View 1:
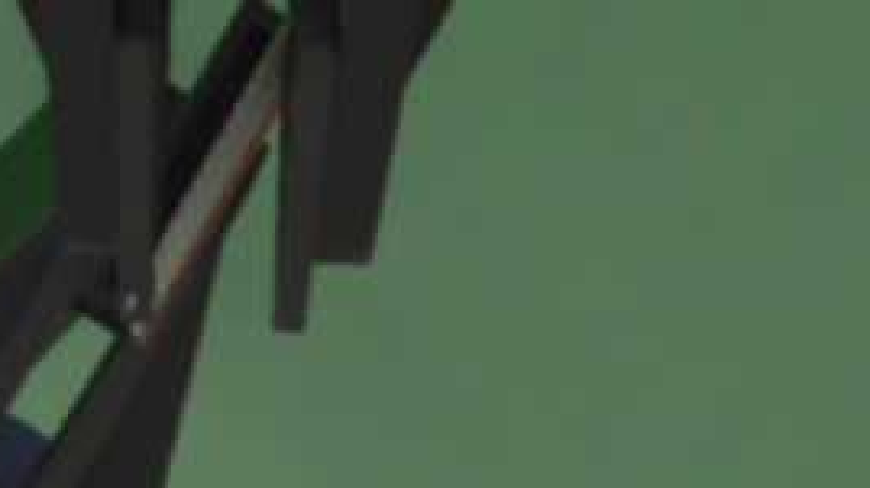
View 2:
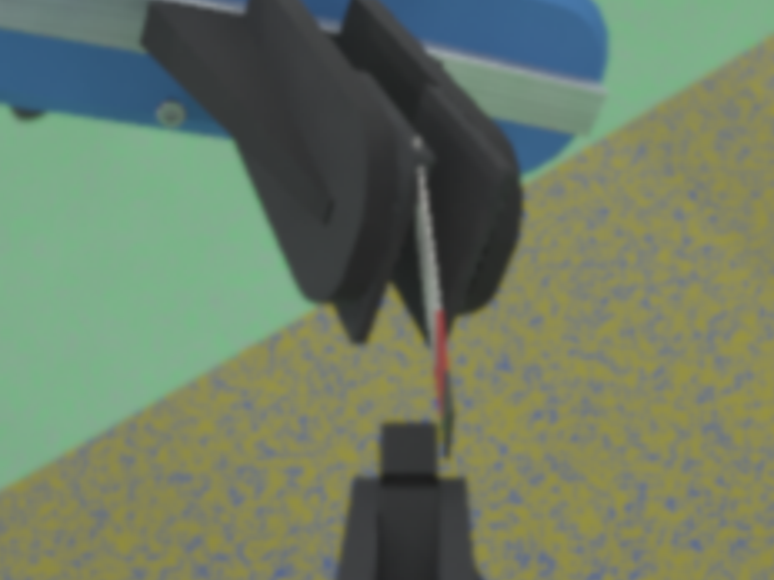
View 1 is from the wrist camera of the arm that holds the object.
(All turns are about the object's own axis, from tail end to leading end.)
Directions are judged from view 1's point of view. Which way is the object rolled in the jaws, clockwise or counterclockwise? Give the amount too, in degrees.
Clockwise, 27°
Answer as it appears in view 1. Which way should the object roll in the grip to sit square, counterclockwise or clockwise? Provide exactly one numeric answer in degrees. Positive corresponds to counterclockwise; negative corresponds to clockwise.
27
